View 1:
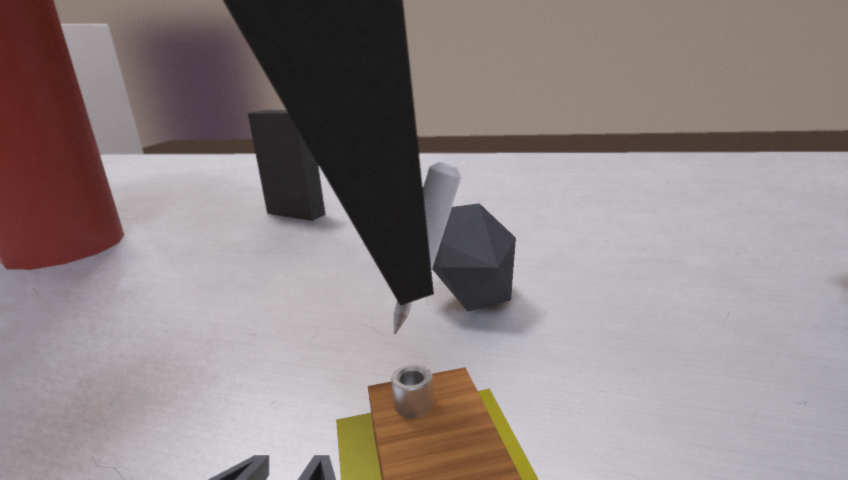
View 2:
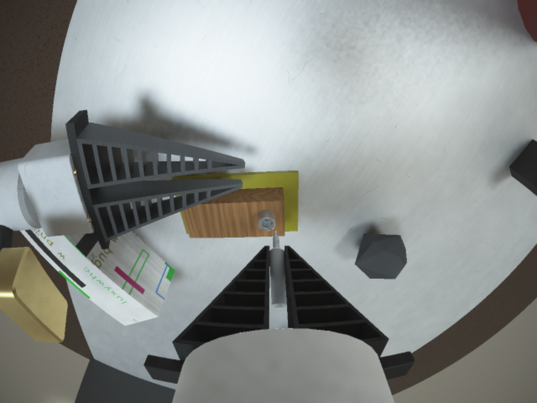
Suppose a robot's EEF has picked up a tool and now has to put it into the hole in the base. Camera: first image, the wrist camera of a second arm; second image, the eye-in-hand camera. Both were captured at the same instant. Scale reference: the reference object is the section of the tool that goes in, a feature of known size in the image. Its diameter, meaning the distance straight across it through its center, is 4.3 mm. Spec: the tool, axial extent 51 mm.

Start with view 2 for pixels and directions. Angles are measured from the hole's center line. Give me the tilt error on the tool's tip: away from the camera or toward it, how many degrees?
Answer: Toward the camera, 21.5°
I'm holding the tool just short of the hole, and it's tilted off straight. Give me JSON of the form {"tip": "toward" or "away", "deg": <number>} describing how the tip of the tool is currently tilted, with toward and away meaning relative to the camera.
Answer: {"tip": "toward", "deg": 21.5}
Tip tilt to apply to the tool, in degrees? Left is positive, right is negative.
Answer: -2.7°
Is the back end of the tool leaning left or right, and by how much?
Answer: Right, 2.7°
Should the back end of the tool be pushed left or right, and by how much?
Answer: Left, 2.7°
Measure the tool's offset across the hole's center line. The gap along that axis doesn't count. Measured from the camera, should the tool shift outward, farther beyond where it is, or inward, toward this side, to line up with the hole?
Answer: Outward
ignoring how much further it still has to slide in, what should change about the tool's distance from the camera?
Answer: make it farther
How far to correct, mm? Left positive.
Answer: 6.0 mm
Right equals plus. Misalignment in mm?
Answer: 6.0 mm
